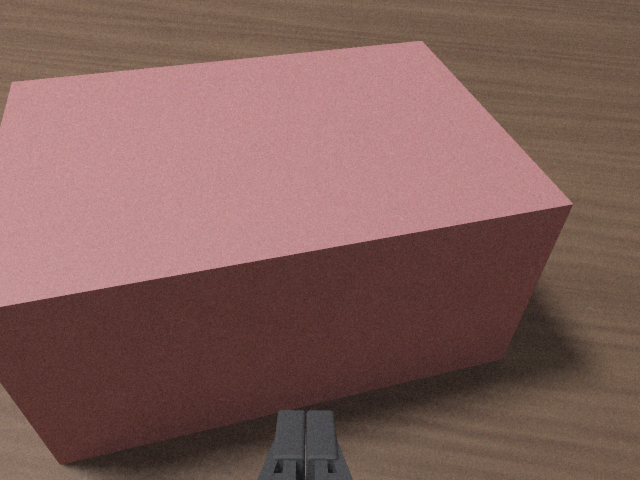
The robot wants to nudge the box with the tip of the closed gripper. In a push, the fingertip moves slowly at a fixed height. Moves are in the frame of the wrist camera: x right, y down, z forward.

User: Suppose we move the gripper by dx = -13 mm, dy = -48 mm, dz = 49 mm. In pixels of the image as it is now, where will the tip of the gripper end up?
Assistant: (270, 232)

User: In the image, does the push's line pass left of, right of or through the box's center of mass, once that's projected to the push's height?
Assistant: Through it

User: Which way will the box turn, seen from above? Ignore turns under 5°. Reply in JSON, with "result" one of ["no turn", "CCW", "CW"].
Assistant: {"result": "no turn"}
